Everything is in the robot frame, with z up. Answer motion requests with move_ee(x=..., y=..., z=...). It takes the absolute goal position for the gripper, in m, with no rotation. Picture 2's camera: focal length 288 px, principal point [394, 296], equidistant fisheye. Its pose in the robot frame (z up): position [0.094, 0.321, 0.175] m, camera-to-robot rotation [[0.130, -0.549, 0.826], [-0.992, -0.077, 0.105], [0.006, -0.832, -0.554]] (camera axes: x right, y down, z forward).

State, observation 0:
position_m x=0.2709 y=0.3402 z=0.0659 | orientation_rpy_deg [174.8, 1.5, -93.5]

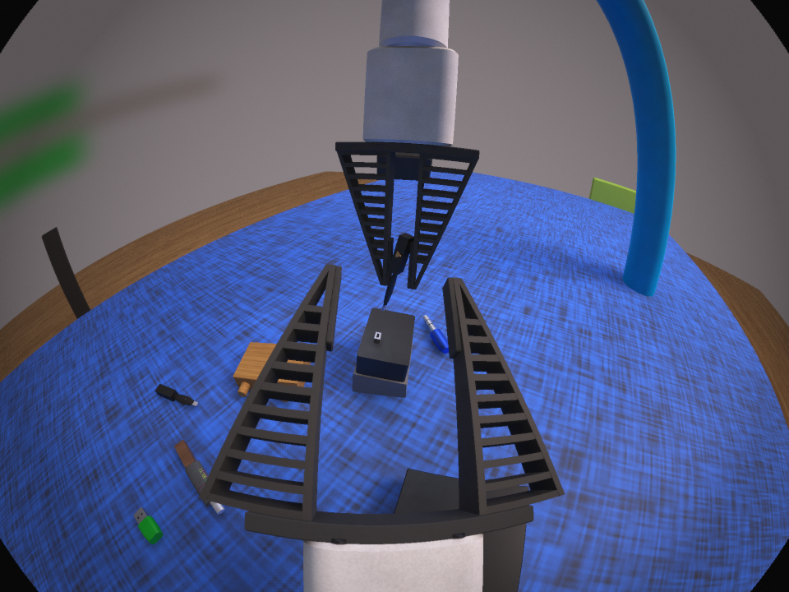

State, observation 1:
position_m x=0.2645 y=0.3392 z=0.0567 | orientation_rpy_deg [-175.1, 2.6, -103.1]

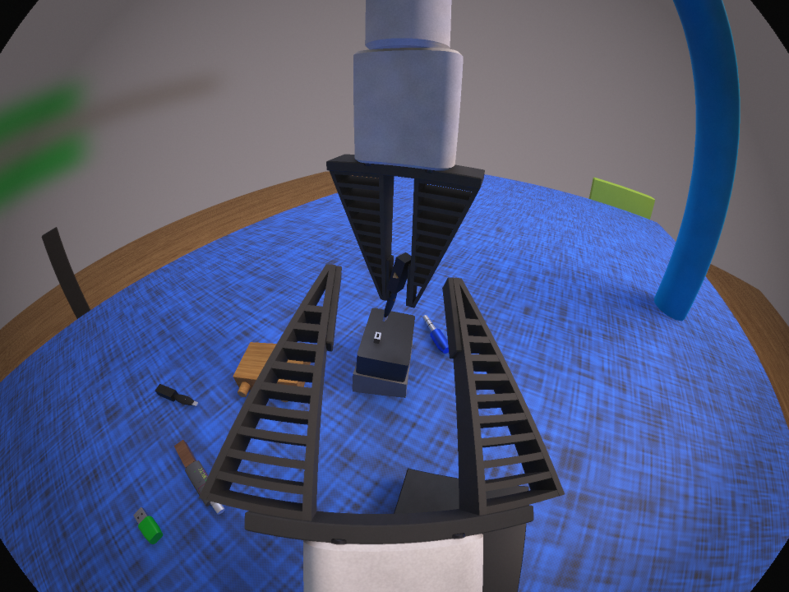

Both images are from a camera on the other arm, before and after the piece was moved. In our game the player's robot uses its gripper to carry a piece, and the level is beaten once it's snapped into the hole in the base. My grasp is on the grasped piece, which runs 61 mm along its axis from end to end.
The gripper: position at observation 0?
x=0.2709 y=0.3402 z=0.0659
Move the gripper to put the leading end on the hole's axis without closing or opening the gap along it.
move_ee(x=0.2656, y=0.3431, z=0.0572)
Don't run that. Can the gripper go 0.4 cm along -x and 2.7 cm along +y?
move_ee(x=0.2605, y=0.3662, z=0.0567)
